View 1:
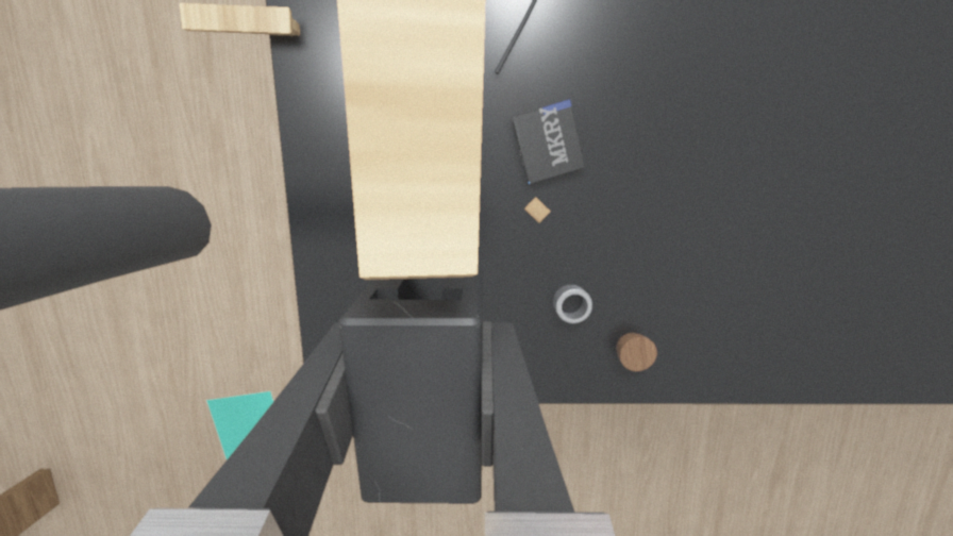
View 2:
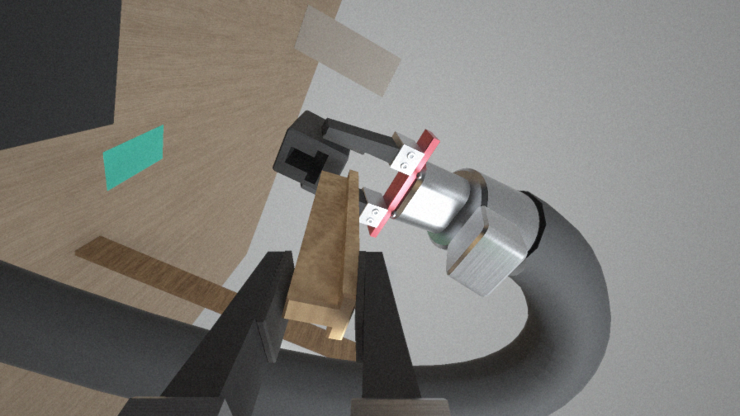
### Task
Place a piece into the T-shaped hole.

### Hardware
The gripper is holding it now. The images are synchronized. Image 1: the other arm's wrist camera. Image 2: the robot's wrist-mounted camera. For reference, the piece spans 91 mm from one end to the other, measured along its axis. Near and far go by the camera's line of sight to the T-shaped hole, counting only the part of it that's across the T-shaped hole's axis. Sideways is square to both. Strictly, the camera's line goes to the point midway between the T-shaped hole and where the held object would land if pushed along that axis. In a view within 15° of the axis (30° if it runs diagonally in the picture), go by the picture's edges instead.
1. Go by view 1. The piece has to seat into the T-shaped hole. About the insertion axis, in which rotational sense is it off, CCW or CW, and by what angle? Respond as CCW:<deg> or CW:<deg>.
CCW:10

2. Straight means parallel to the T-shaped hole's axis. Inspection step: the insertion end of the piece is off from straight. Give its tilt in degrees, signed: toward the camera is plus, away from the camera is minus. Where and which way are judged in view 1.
-3°

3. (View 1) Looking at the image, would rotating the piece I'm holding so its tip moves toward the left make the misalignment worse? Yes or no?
Yes

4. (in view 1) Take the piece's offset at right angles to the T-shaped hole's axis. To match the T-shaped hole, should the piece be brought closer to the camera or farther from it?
Farther
